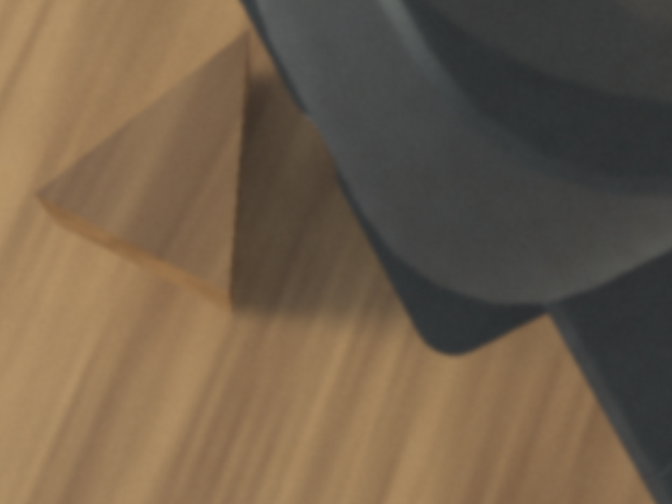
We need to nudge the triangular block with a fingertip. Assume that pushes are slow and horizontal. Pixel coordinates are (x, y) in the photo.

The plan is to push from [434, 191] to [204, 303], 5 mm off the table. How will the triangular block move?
It slides, and turns clockwise by about 45° (seen from above).
